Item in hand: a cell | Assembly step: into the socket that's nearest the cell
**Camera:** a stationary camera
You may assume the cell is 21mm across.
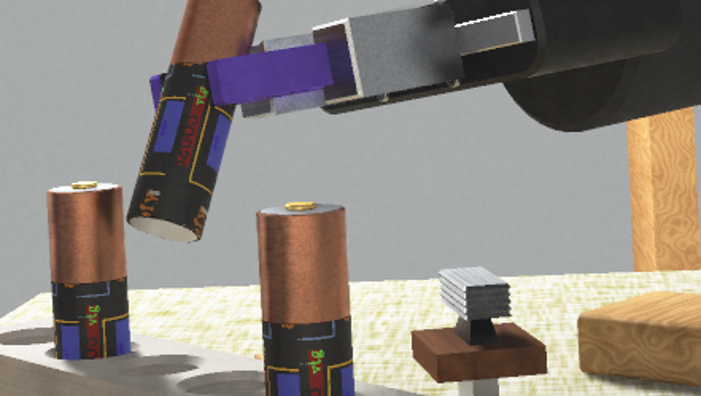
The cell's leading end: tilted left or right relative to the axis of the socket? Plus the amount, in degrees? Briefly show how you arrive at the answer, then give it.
Leading end at (163, 229)
50 mm back along its center line: (209, 61)
If it were straight, that would be at (153, 44)
The difference has a component of 55.8 px right
At about 3.65 px/mm, that's 55.8 / 3.65 = 15.3 mm
Its top leans asin(15.3 / 50) = 18° that way, so its leading end points left
Answer: 18 degrees left

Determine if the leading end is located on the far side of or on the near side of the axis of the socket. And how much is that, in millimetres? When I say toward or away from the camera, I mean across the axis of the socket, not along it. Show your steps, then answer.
Leading end at (163, 229), socket at (157, 365)
Gap along the axis ≈ 34.4 mm
Pushed straight in, it lands at (169, 356)
Its miss has a component of 7.3 px to the far side
Scale that way ≈ 0.75 px/mm
Offset = 7.3 / 0.75 = 9.7 mm
Answer: 9.7 mm to the far side

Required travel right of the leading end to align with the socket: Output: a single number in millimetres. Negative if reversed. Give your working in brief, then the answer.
Leading end at (163, 229), socket at (157, 365)
Gap along the axis ≈ 34.4 mm
Pushed straight in, it lands at (169, 356)
Its miss has a component of 13.0 px right
Scale that way ≈ 3.77 px/mm
Offset = 13.0 / 3.77 = 3.4 mm
Answer: -3.4

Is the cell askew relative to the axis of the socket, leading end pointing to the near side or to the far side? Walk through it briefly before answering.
If it were straight, the cell would be seen about 83° from end-on
It's seen about 104° from end-on
Its top leans 104 - 83 = 21° to the far side, so its leading end points to the near side
Answer: Near side
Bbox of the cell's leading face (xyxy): [125, 216, 200, 243]
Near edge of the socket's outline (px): (157, 373)
